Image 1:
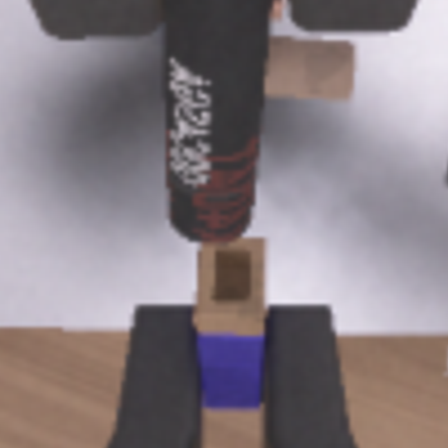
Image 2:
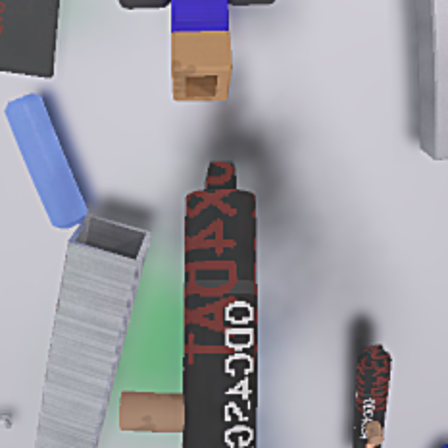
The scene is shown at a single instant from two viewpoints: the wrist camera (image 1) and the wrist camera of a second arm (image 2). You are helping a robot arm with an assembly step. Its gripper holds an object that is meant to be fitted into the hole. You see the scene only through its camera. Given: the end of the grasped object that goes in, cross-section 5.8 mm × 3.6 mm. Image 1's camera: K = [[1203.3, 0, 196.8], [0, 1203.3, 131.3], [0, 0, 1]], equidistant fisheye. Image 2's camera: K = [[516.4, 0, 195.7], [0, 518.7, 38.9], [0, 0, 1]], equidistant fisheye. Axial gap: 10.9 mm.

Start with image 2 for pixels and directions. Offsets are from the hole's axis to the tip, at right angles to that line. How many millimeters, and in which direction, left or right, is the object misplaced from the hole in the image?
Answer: 2.1 mm, right

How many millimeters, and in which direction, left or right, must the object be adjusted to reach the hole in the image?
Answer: 2.1 mm, left

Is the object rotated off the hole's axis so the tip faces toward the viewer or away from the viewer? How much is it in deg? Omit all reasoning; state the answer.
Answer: Away, 2.5 degrees

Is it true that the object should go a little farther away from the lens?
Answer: No
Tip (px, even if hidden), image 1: (210, 215)
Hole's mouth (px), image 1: (231, 275)
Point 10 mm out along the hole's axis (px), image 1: (230, 238)
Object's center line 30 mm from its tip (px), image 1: (215, 74)
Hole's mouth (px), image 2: (201, 86)
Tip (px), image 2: (219, 166)
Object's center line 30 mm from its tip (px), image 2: (219, 396)
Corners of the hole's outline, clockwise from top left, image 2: (185, 76), (217, 75), (215, 96), (185, 97)
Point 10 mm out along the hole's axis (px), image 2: (203, 155)
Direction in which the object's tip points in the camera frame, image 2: [0.01, -0.83, 0.56]
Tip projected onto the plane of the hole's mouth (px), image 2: (216, 93)
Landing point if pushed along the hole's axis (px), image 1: (213, 256)
